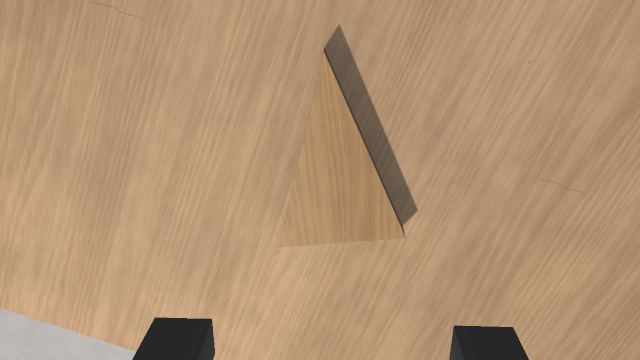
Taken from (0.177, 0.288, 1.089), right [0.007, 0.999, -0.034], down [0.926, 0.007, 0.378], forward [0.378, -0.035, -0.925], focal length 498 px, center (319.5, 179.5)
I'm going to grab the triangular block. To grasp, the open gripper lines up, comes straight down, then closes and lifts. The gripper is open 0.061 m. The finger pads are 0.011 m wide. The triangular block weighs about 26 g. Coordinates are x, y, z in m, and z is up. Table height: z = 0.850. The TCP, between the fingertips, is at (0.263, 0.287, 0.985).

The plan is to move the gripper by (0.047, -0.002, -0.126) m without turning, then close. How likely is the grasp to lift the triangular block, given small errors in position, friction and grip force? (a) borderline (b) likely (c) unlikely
a

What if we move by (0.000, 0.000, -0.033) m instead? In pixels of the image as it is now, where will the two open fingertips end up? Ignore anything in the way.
(237, 267) and (429, 272)
